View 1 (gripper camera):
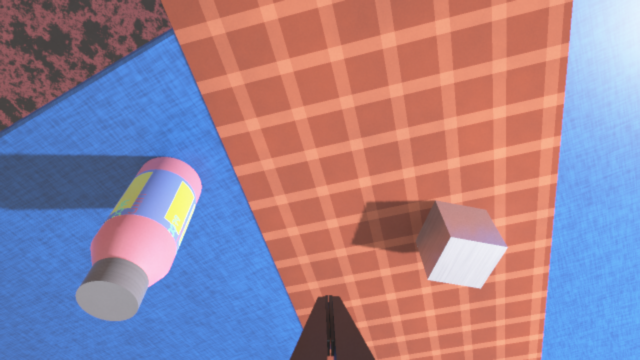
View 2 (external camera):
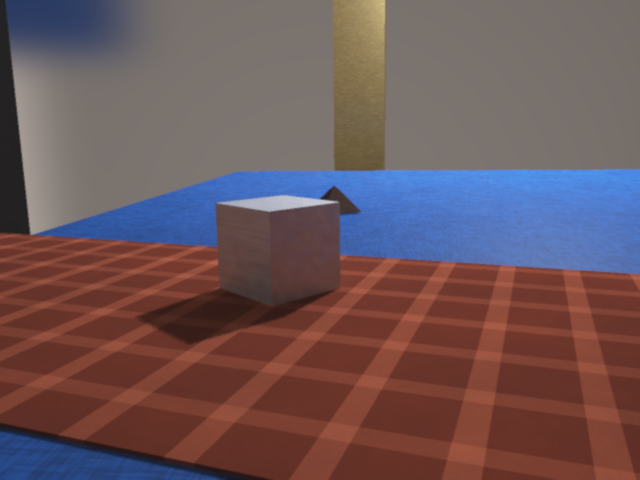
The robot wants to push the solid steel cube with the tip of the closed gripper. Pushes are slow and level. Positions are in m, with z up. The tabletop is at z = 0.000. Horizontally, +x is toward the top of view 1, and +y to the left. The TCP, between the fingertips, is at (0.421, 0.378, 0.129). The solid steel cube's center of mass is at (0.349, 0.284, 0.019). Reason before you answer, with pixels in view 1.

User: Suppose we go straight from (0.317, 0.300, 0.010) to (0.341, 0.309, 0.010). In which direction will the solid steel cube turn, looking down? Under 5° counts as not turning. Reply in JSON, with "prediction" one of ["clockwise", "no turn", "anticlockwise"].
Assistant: Center of mass: (457, 243)
Path: (425, 266) to (417, 242)
Looking along the push, its line passes 0.026 m left of the center of mass.
Pushing on the left turns it clockwise.
Answer: {"prediction": "clockwise"}
